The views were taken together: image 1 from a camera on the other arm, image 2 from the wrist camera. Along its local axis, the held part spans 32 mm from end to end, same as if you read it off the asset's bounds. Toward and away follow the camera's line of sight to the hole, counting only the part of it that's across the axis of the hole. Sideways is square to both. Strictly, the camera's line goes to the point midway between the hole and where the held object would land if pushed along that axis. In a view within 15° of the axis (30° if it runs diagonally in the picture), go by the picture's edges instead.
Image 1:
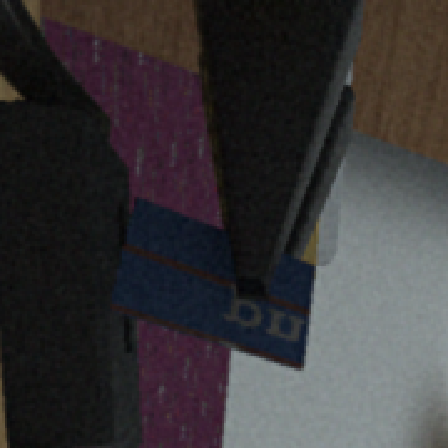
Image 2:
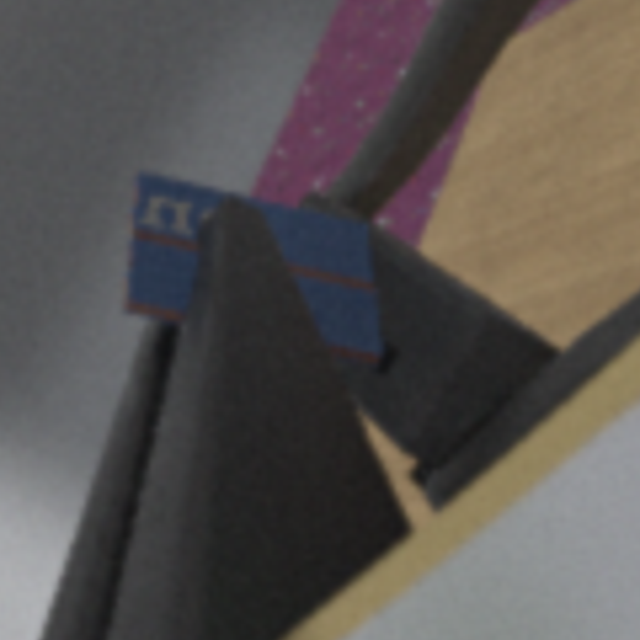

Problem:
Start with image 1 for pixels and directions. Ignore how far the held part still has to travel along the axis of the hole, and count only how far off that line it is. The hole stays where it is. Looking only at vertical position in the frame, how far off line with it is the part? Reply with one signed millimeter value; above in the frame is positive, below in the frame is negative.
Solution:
+4.5 mm
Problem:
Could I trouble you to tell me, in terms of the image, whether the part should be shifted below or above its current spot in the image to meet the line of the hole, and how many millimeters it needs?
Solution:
Below, 4.5 mm
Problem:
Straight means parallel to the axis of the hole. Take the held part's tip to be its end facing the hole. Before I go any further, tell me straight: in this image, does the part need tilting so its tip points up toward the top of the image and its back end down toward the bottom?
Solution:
No
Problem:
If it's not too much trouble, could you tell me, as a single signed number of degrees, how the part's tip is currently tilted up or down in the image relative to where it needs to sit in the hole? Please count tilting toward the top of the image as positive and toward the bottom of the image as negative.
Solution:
+16°
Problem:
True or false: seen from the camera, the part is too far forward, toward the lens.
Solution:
True
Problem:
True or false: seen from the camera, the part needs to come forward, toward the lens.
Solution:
False
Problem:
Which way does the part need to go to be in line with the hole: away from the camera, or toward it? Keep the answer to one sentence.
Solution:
It needs to go away from the camera.
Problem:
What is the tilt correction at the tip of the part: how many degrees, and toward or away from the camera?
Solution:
11° away from the camera
